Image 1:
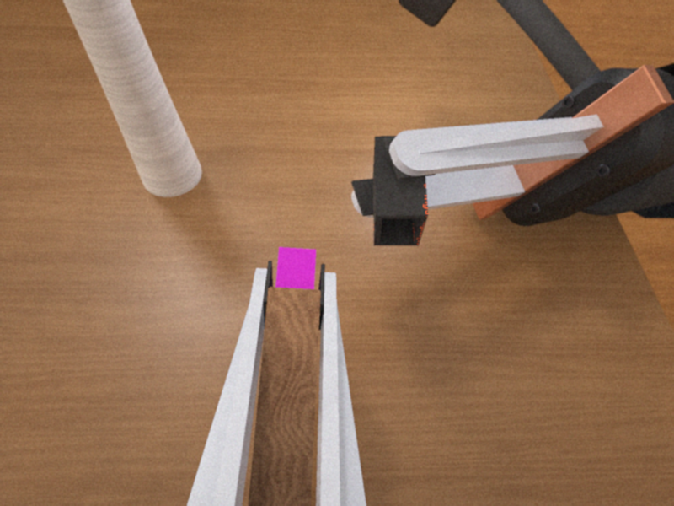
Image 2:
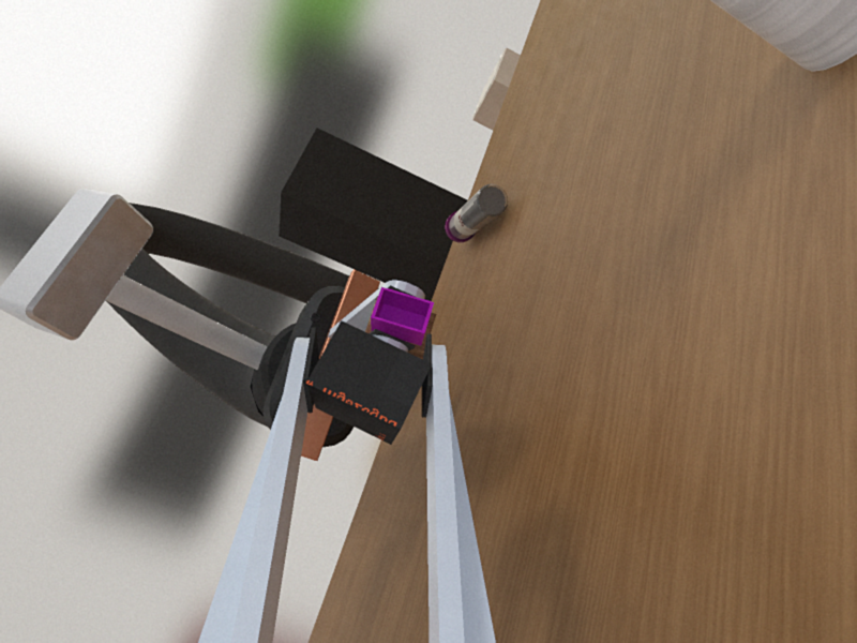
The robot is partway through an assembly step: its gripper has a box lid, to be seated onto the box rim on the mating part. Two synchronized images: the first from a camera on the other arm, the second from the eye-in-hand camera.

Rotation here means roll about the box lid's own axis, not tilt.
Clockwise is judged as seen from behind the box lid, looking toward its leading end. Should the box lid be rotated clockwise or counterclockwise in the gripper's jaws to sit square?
counterclockwise

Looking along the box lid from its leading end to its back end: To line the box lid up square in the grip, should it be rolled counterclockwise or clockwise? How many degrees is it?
23.2 degrees clockwise

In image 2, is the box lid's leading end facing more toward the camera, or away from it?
away

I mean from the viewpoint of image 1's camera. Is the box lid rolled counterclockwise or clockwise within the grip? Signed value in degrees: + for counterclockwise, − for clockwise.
23.2

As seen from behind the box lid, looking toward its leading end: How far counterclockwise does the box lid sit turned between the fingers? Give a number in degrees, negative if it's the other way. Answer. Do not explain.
-23.2
